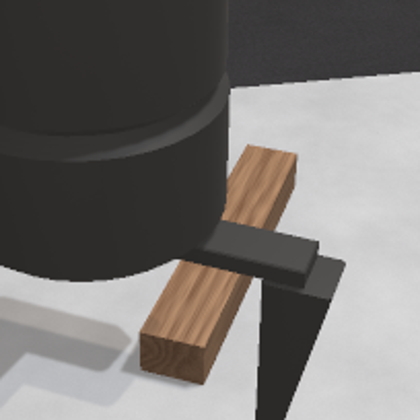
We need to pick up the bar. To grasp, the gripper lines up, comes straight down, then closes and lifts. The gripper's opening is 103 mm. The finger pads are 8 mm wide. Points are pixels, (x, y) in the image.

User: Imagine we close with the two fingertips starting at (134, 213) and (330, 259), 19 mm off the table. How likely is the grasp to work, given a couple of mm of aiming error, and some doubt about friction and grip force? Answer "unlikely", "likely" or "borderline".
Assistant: likely
